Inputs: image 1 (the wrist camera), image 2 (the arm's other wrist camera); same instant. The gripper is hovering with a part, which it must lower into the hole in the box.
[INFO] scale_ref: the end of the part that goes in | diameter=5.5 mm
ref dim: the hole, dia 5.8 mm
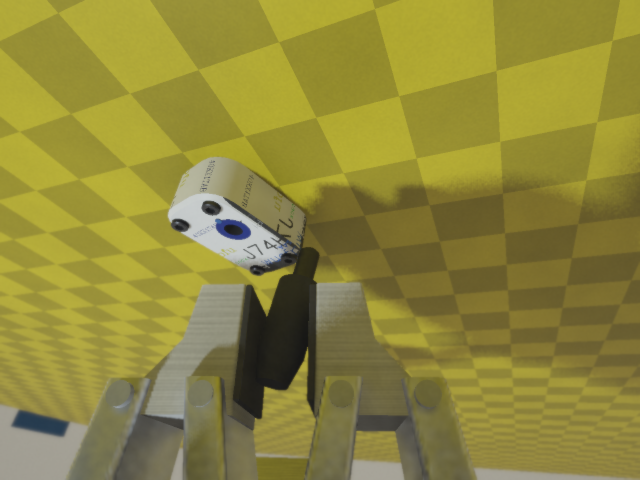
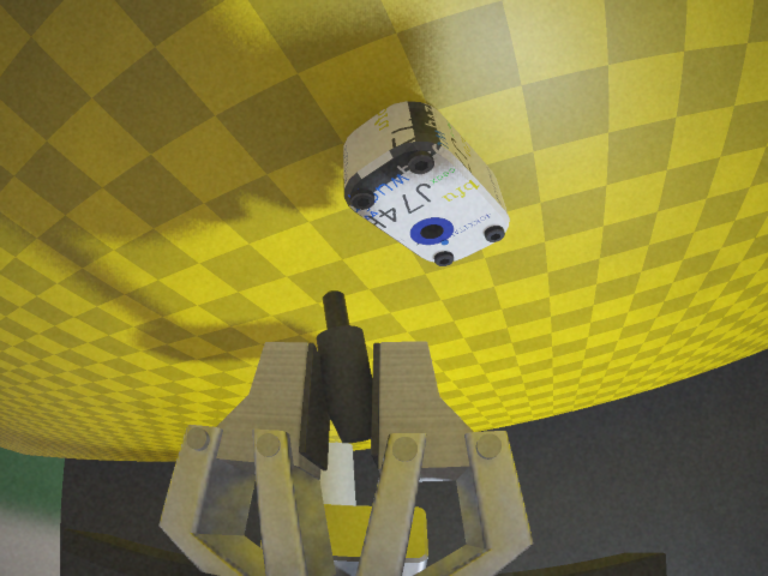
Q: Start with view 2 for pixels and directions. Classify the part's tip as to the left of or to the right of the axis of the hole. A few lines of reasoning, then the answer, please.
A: Leading end at (332, 294), hole at (431, 231)
Gap along the axis ≈ 10.6 mm
Pushed straight in, it lands at (332, 258)
Its miss has a component of 101.7 px to the left
Scale that way ≈ 4.03 px/mm
Offset = 101.7 / 4.03 = 25.2 mm
Answer: left
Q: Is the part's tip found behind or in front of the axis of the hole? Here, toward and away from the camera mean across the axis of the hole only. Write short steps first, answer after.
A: View 2: leading end at (332, 294), hole at (431, 231)
View 1: leading end at (310, 251), hole at (233, 229)
Let g be the gap along the axis, d the offset away from view 2's camera, and s the offset to the right in view 2
s ≈ -25.2 mm
In view 2 it looks 10.6 mm out along the axis: 0.8 g + 0.6 d + 0.09 s = 10.6
In view 1 it looks 0.4 mm out along the axis: 0.84 g - 0.5 d + 0.19 s = 0.4
Solving: g = 10.6 mm, d = 7.4 mm
Answer: behind
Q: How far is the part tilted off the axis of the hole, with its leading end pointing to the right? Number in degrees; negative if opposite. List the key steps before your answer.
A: Leading end at (332, 294)
30 mm back along its center line: (353, 414)
If it were straight, that would be at (336, 415)
The difference has a component of 16.9 px to the right
At about 4.61 px/mm, that's 16.9 / 4.61 = 3.7 mm
Its rear end leans asin(3.7 / 30) = 7° that way, so its leading end points to the left
Answer: -7
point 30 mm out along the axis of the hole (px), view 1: (208, 323)
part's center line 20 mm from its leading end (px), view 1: (290, 318)
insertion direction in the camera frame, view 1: [0.10, -0.82, 0.57]
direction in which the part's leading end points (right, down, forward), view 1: [0.22, -0.77, 0.60]
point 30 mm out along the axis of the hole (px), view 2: (450, 346)
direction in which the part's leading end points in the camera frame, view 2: [-0.20, -0.87, 0.45]
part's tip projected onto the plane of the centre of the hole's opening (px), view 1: (314, 219)
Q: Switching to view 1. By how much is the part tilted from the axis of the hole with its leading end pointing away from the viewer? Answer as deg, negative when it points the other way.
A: +1
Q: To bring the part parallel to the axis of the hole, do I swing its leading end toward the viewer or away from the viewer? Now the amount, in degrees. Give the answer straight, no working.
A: 1 deg toward
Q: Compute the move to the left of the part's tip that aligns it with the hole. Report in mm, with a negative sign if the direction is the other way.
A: +22.5
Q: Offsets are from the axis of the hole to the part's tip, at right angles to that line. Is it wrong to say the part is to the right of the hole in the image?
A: No
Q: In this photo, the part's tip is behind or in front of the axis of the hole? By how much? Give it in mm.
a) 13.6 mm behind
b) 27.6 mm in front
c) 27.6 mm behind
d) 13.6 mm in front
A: d
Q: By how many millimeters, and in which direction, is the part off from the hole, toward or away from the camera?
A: 13.6 mm toward the camera
